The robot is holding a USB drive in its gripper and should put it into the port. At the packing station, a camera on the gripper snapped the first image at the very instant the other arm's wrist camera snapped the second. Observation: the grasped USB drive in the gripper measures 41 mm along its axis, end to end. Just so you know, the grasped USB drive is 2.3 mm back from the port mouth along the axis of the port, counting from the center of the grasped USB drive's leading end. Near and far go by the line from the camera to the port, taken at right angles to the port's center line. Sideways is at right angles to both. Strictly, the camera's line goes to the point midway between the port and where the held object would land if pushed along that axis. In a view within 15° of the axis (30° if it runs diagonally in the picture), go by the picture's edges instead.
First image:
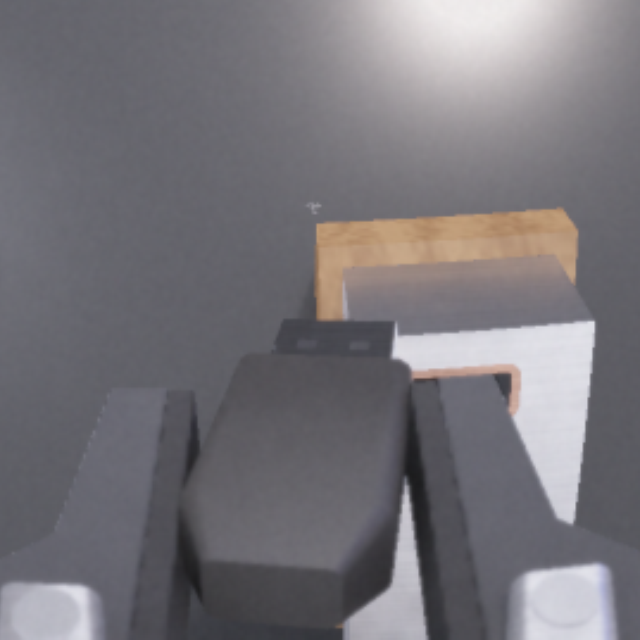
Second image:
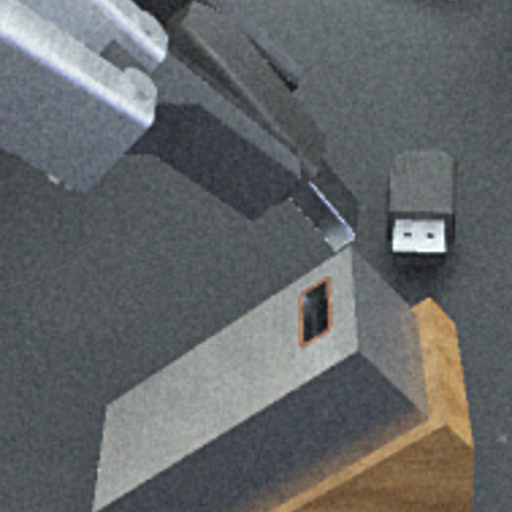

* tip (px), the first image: [340, 338]
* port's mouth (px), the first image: [454, 395]
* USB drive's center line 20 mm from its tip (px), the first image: [313, 442]
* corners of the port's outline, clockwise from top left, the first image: [398, 379], [512, 371], [509, 411], [397, 419]
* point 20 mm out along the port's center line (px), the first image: [483, 500]
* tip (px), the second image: [348, 227]
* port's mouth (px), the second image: [315, 311]
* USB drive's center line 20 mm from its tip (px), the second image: [268, 132]
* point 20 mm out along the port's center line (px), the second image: [230, 231]
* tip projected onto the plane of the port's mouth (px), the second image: [356, 236]
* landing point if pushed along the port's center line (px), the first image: [339, 328]
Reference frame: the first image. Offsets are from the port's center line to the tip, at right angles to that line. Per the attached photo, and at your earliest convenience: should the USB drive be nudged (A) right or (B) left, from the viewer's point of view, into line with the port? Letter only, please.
A
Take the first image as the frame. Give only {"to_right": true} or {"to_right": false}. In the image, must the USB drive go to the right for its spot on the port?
{"to_right": true}
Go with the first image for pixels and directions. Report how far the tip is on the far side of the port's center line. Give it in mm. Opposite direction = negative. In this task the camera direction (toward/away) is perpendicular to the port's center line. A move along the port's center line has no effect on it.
-11.5
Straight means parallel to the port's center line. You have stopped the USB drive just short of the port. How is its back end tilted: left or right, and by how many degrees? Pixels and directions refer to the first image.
Left, 9.2°
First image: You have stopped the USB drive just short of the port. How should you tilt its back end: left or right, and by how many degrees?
Right, 9.2°
